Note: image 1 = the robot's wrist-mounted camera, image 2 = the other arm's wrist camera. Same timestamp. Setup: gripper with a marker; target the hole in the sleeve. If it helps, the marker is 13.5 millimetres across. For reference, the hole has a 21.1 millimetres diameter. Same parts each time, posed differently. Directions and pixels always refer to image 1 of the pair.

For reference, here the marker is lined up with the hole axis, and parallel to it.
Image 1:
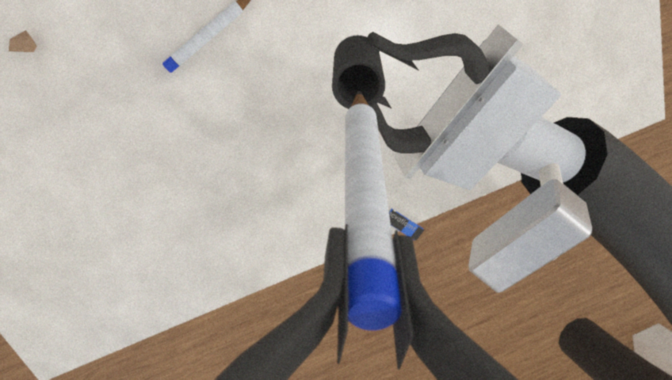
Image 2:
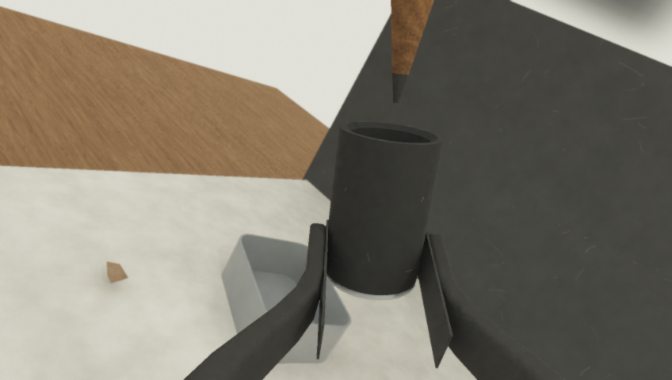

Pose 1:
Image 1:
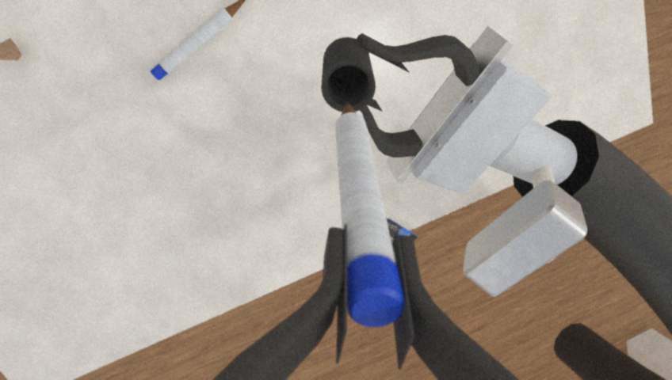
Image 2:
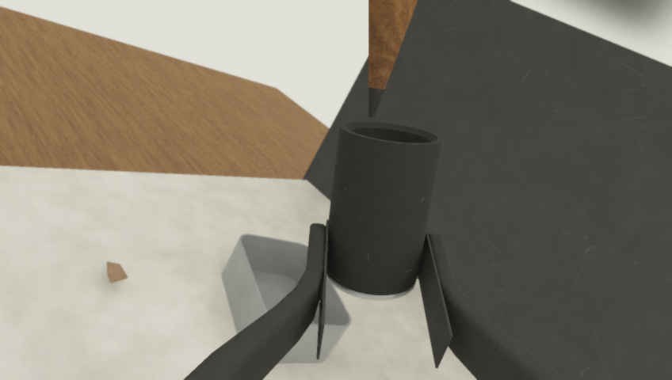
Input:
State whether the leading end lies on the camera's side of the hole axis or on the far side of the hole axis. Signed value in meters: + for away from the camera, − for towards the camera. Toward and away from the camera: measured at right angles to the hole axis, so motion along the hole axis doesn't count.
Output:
0.006

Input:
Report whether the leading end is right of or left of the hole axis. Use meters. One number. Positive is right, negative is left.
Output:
-0.001

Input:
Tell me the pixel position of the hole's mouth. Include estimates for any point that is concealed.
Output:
x=348, y=87

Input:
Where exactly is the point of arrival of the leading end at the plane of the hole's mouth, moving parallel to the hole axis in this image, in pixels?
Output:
x=346, y=100

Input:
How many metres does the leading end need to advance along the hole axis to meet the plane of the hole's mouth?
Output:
0.004 m

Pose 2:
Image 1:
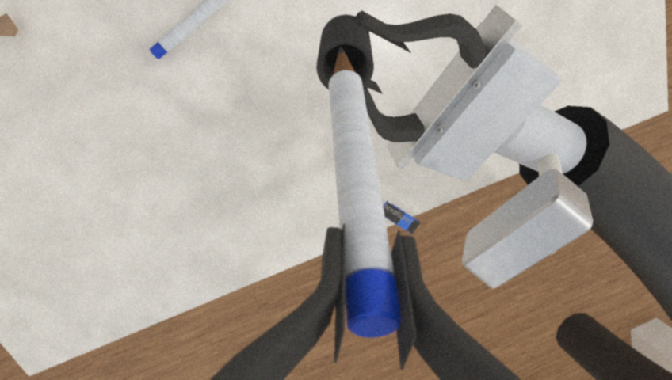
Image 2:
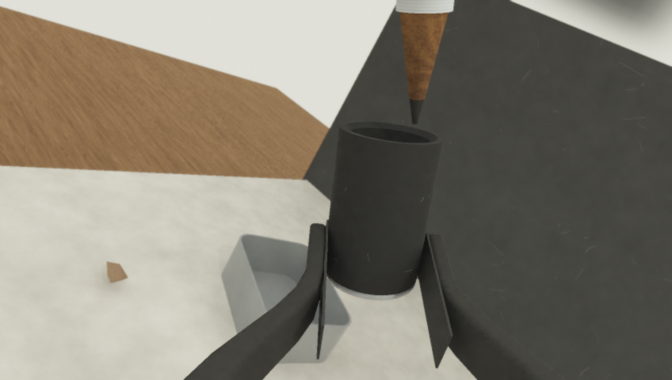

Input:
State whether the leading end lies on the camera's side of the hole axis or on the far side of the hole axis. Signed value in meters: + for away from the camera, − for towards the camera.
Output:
-0.009

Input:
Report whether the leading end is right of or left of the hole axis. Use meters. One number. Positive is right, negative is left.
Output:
-0.002

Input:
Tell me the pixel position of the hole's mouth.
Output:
x=345, y=68

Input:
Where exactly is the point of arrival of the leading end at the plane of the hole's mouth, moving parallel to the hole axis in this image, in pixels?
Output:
x=341, y=47

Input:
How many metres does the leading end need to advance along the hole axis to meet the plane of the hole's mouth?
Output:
0.002 m

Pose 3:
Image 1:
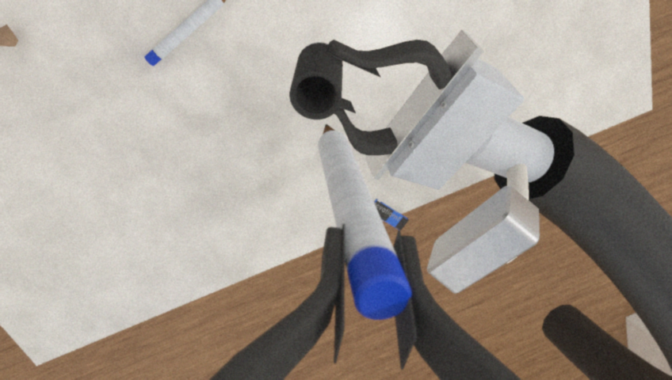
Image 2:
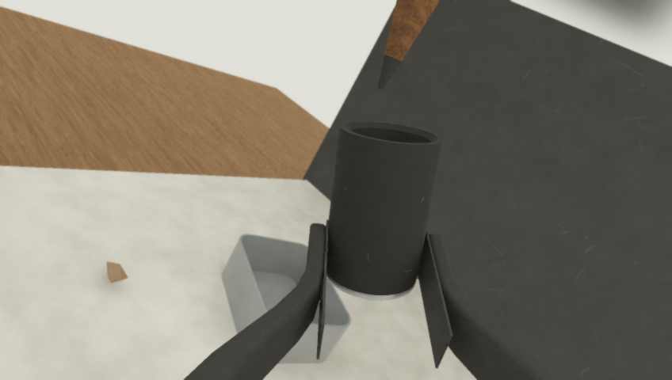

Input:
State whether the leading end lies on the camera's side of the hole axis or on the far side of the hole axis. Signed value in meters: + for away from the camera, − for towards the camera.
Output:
0.009

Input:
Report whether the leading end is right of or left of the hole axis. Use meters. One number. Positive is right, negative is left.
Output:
0.007

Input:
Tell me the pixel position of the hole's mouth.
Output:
x=315, y=96

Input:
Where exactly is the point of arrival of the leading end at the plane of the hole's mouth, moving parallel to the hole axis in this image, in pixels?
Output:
x=327, y=114

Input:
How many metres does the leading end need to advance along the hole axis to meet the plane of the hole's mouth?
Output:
0.011 m

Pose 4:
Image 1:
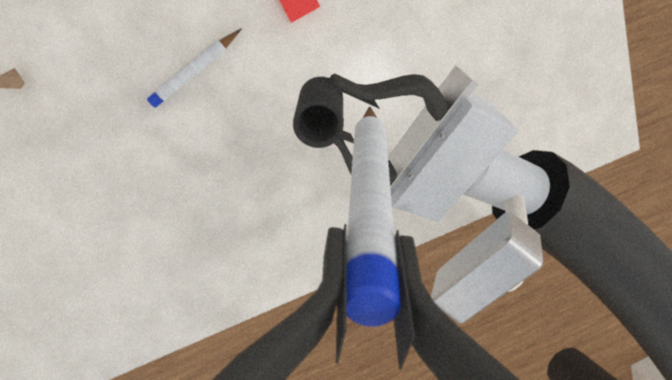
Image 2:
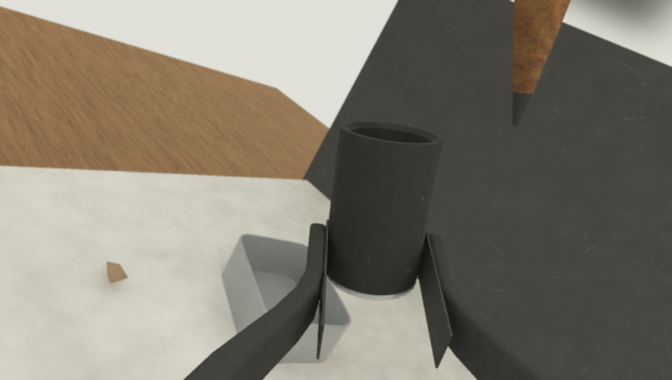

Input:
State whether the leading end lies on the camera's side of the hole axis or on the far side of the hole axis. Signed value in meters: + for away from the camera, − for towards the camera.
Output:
-0.012

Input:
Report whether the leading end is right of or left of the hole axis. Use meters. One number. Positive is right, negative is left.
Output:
0.027

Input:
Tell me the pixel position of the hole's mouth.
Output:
x=318, y=125

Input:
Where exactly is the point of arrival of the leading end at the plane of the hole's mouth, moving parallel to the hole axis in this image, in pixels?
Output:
x=368, y=102

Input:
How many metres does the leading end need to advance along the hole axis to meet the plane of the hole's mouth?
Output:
0.007 m
